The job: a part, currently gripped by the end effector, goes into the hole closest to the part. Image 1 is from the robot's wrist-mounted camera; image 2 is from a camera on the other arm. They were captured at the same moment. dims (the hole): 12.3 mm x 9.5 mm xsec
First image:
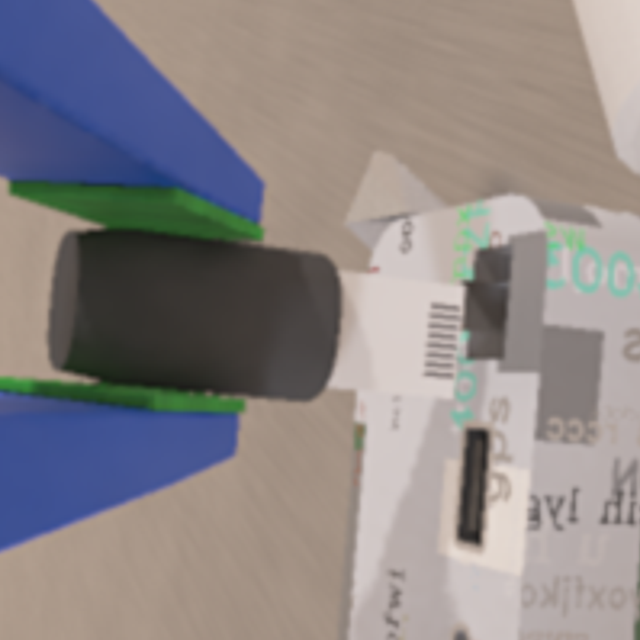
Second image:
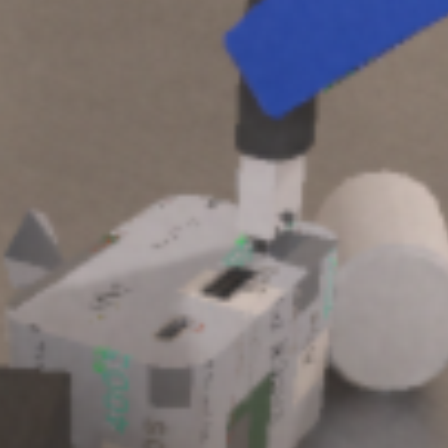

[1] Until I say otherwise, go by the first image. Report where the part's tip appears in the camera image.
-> (443, 342)

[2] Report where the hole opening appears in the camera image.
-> (488, 303)

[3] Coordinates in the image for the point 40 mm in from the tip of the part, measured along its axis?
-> (76, 301)

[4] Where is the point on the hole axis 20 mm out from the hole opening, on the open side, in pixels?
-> (320, 282)

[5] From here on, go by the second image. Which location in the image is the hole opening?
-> (278, 242)

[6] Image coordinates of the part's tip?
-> (268, 226)

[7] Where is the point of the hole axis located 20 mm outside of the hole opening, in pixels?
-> (287, 139)

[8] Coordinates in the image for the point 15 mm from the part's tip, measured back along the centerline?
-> (274, 146)

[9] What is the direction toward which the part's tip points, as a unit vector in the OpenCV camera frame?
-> [-0.05, 0.84, 0.54]

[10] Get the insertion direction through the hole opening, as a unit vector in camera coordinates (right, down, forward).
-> [-0.05, 0.84, 0.54]

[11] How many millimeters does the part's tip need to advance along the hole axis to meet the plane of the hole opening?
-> 5.0 mm

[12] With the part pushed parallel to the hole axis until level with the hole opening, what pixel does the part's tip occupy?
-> (266, 251)

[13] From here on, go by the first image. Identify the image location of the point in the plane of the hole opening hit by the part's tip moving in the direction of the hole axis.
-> (484, 347)

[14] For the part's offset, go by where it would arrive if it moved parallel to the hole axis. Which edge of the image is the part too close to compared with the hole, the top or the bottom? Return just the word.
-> bottom

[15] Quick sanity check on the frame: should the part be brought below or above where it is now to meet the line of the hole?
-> Above

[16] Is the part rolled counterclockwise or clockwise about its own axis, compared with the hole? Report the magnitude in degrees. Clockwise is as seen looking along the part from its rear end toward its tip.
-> clockwise, 2°

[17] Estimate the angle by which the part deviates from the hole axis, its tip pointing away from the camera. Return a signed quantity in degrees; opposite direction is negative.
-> 0
